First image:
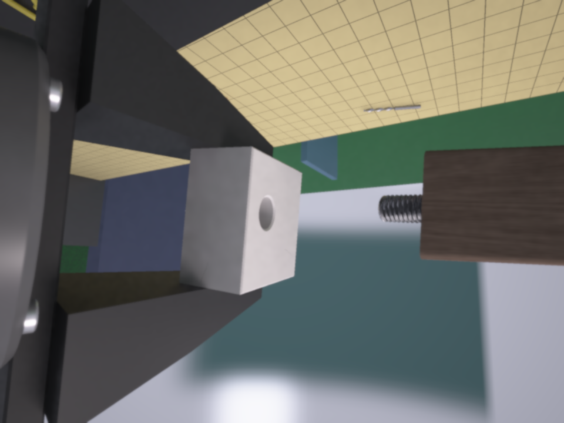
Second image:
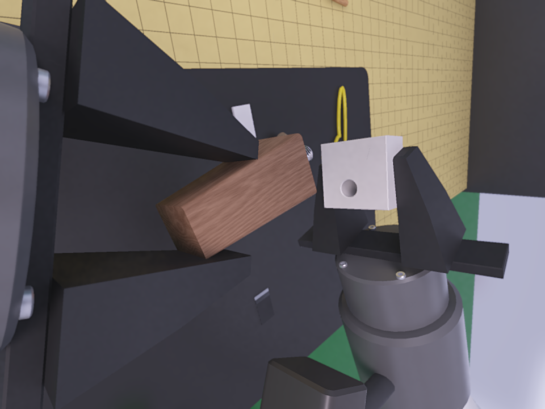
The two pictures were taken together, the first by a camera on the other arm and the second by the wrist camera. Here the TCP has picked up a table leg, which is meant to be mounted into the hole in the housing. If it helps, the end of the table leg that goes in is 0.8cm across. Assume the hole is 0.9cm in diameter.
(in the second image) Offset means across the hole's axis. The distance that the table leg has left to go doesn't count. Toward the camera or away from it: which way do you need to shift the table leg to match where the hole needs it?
Toward

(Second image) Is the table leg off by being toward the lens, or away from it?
Away from the lens, 3.4 mm.
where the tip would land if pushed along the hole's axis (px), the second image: (339, 152)
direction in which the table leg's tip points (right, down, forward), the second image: [0.64, -0.46, 0.61]
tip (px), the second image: (305, 153)
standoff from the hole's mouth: 28.4 mm

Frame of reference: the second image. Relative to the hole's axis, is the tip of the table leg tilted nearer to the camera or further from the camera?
nearer

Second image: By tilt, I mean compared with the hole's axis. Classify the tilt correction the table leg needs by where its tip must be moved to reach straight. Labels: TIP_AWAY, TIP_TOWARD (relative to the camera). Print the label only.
TIP_AWAY
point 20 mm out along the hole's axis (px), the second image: (326, 192)
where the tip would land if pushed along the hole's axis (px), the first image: (293, 204)
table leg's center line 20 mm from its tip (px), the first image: (461, 209)
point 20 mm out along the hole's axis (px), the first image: (339, 217)

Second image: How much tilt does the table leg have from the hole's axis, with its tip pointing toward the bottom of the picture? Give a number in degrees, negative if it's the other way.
-20

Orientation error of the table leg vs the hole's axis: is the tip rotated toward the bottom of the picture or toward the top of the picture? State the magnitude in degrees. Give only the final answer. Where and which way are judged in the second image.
20° up
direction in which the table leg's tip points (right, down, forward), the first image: [-0.72, -0.01, 0.69]

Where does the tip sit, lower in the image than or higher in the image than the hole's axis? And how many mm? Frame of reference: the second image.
18.7 mm higher

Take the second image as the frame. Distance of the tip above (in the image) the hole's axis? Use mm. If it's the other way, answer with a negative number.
18.7
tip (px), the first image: (383, 208)
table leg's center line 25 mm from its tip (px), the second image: (269, 175)
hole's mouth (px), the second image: (348, 188)
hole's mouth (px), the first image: (267, 213)

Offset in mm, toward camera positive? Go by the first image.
-18.7 mm

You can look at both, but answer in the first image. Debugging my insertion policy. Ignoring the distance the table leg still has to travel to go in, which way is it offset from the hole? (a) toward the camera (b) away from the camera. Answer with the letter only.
b
